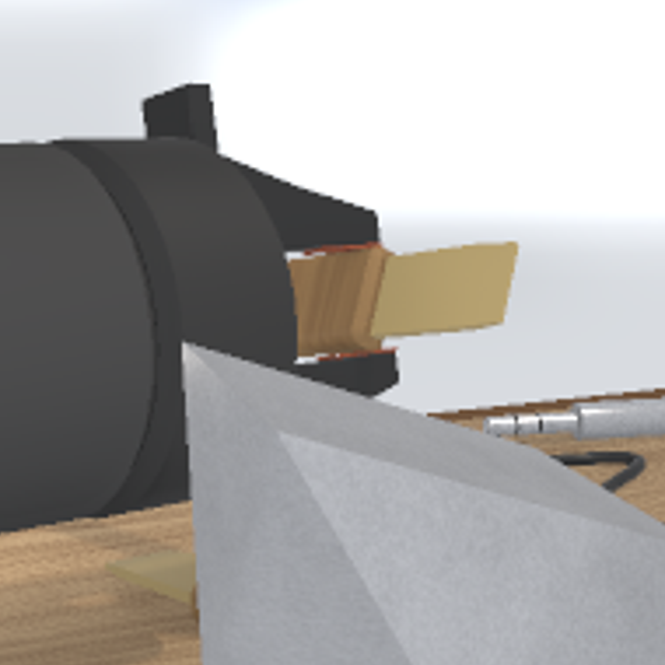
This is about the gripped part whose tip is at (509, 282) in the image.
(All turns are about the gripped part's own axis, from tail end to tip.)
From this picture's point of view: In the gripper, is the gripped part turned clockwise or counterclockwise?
Clockwise

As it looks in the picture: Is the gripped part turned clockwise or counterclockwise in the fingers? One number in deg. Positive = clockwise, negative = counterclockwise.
25

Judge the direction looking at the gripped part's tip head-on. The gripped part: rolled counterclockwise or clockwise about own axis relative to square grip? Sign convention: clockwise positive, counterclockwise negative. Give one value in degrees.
25

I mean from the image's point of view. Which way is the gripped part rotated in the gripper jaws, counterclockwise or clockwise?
Clockwise
